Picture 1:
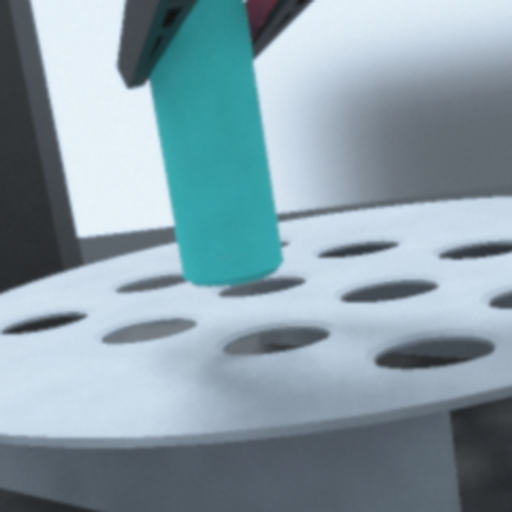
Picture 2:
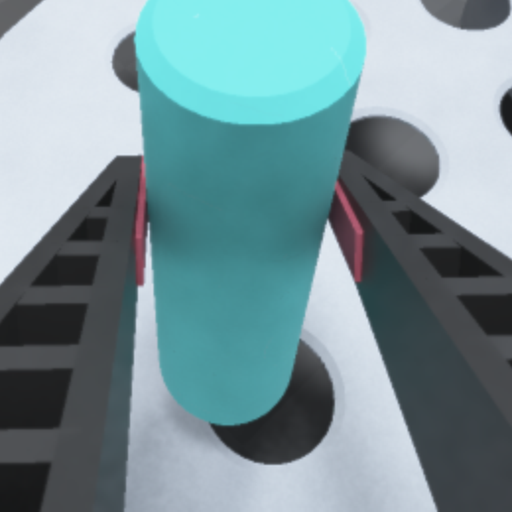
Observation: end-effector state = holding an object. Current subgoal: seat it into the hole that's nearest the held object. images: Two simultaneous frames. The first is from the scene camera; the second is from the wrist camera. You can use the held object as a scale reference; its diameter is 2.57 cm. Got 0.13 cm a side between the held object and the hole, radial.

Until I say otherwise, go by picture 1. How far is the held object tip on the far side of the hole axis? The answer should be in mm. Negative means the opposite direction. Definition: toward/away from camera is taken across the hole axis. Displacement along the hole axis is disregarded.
-5.7
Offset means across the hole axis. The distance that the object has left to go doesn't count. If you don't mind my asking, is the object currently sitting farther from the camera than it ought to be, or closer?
closer
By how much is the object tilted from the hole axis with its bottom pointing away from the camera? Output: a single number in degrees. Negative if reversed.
0
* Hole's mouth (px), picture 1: [275, 337]
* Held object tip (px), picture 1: [234, 276]
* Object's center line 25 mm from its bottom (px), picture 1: [218, 177]
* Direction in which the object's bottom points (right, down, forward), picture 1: [0.17, 0.94, 0.28]
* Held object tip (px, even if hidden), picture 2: [225, 358]
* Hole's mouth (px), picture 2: [268, 390]
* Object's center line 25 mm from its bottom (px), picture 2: [229, 300]
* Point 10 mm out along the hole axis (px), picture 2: [271, 372]
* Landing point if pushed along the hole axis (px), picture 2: [222, 394]
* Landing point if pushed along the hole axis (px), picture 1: [246, 347]
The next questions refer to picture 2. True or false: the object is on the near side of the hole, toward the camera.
True
